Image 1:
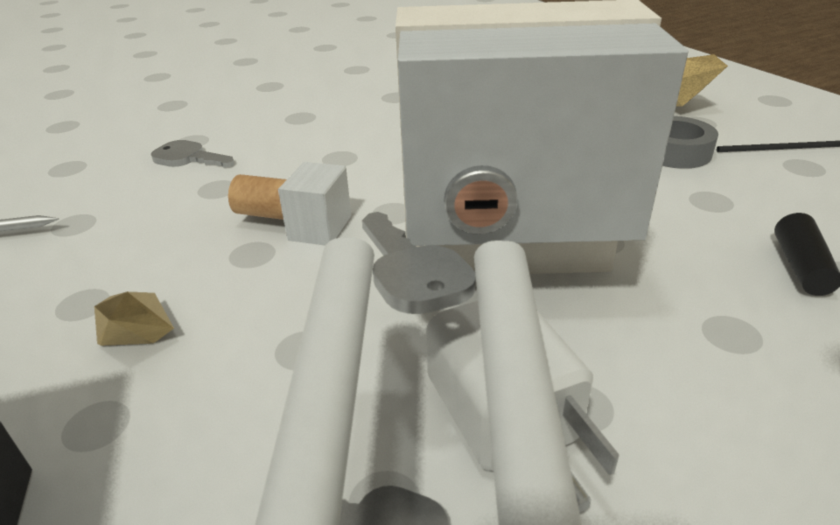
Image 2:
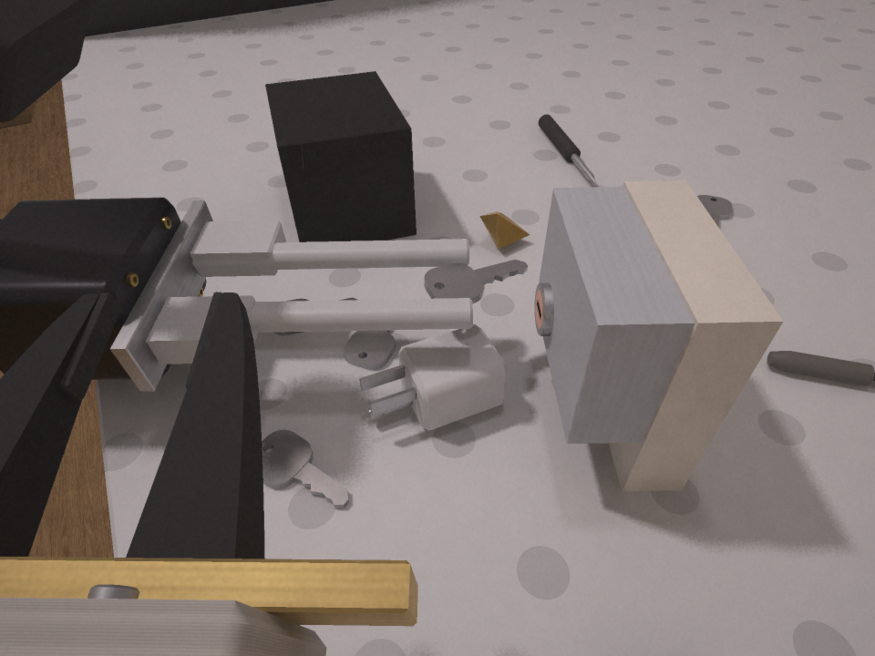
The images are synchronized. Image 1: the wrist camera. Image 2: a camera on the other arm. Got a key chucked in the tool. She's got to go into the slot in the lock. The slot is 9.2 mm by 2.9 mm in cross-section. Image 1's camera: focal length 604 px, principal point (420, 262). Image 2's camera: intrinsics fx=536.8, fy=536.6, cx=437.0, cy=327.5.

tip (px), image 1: (373, 216)
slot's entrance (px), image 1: (481, 204)
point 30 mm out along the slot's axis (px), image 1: (492, 269)
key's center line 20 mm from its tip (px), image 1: (401, 250)
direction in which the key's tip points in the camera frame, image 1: [-0.41, -0.48, 0.78]
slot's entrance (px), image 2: (539, 309)
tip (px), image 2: (525, 266)
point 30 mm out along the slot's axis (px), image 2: (459, 311)
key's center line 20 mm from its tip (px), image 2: (484, 277)
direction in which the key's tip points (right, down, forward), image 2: [0.91, -0.26, 0.33]
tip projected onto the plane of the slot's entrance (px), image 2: (527, 266)
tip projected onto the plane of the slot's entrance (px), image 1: (373, 215)
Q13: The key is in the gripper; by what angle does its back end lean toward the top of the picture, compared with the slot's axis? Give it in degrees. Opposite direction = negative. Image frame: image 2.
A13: -13
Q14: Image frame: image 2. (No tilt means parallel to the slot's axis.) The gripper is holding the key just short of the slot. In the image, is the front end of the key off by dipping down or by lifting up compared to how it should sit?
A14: up
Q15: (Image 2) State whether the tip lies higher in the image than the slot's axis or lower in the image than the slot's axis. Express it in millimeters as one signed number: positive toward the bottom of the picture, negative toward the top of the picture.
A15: -17.3
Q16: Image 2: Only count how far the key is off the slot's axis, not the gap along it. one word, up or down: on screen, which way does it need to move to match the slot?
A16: down
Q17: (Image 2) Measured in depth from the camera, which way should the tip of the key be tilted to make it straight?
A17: Toward the camera
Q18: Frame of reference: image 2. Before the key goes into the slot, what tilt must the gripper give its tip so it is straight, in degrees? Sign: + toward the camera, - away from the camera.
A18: +21°
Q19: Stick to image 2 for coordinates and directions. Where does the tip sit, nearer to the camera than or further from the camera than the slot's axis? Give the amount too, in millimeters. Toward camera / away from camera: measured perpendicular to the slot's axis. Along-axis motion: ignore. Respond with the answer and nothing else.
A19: 24.3 mm further
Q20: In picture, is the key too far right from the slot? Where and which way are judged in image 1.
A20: No
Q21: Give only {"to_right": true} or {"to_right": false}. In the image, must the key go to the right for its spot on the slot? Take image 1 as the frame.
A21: {"to_right": true}
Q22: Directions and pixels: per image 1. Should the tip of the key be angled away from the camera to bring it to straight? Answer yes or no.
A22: no
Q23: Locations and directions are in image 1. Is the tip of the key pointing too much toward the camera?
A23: No
